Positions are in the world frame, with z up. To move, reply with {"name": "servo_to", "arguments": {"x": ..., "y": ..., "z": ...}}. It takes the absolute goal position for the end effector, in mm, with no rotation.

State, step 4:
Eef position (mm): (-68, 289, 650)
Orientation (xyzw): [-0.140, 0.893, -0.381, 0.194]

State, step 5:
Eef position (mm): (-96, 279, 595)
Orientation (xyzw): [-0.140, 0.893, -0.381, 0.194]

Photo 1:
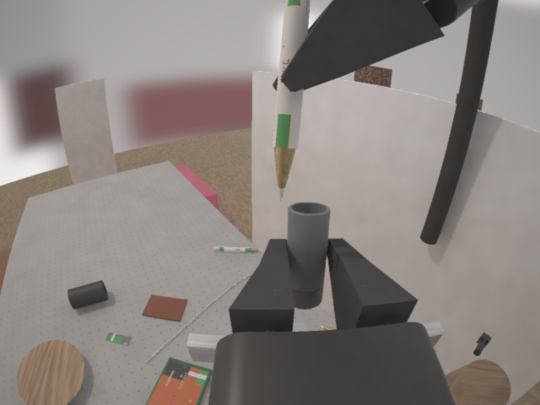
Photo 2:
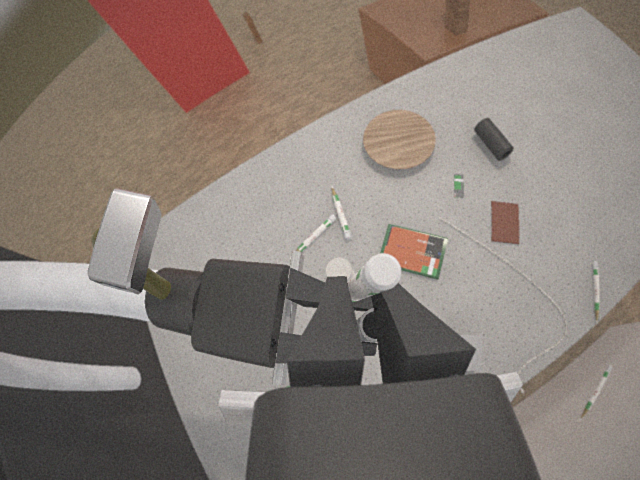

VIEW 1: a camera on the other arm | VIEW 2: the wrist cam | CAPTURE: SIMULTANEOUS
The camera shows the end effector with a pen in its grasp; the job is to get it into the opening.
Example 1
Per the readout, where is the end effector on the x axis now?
-96

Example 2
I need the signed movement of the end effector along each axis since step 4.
(-28, -10, -55)
